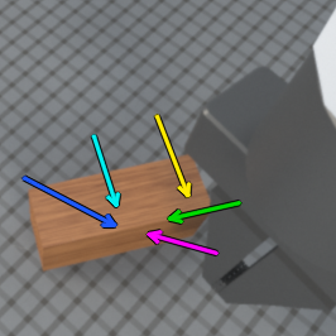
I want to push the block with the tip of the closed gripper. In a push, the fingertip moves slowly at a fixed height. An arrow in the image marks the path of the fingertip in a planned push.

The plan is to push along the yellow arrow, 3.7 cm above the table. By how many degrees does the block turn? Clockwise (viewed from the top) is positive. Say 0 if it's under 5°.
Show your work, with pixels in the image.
The push goes from (157, 116) to (187, 195).
In the image, it goes mostly down.
The center of mass is at (115, 214). Projected to the push's height, it's at (118, 204).
The push's line passes right of the center of mass.
Pushing down, right of the center of mass, turns it clockwise.
Answer: 30
